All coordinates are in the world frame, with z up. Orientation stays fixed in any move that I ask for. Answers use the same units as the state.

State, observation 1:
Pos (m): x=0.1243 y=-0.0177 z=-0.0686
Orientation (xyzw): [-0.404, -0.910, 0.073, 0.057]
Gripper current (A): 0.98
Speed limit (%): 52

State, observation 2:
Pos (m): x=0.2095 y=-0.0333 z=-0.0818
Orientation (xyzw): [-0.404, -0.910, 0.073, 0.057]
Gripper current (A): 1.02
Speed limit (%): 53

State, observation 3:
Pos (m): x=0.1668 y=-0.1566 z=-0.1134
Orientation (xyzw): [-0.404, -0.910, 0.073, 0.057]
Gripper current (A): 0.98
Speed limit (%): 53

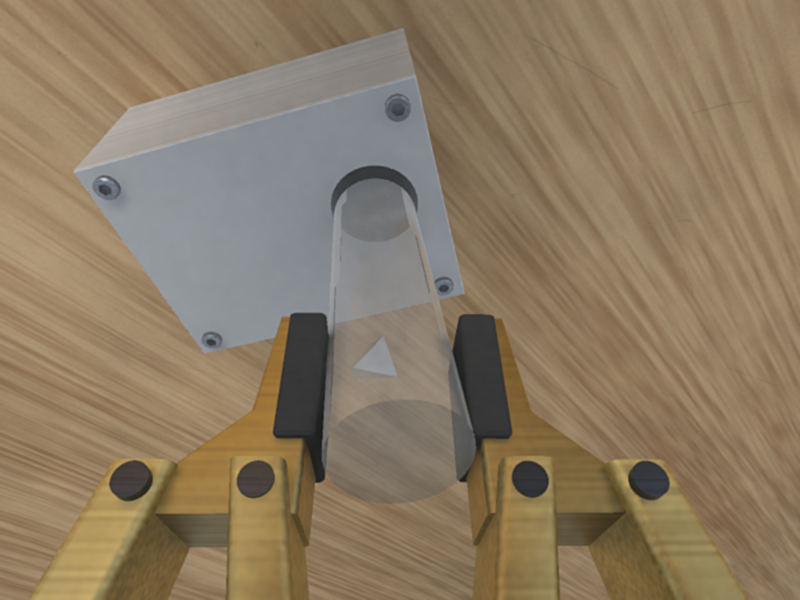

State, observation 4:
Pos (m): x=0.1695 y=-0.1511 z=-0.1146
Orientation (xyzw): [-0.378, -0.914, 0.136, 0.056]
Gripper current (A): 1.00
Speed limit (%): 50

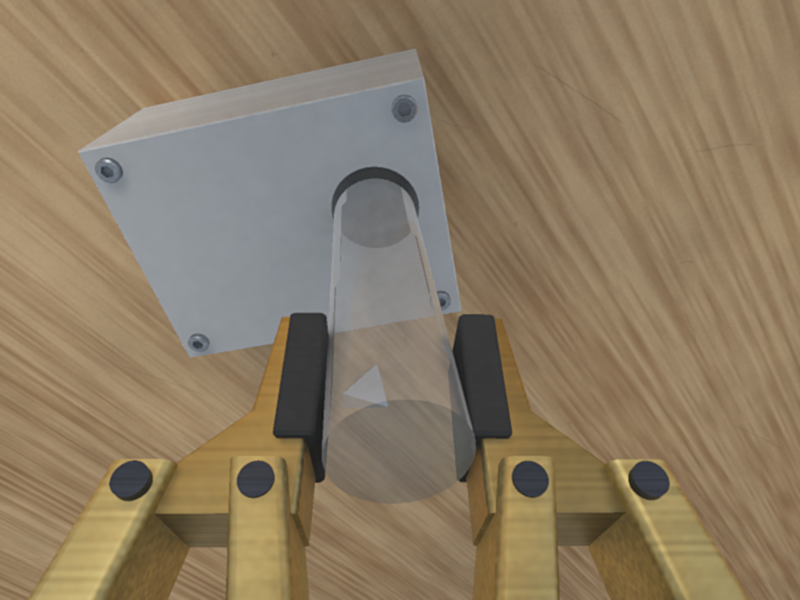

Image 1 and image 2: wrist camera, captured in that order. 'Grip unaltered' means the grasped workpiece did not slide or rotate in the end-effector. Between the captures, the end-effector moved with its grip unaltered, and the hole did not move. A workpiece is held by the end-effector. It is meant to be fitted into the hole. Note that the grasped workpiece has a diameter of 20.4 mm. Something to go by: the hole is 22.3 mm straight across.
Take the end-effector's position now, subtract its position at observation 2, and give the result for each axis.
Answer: x=-0.0400 y=-0.1178 z=-0.0328
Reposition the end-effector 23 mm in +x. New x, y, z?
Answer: x=0.1925 y=-0.1511 z=-0.1146
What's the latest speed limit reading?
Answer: 50%
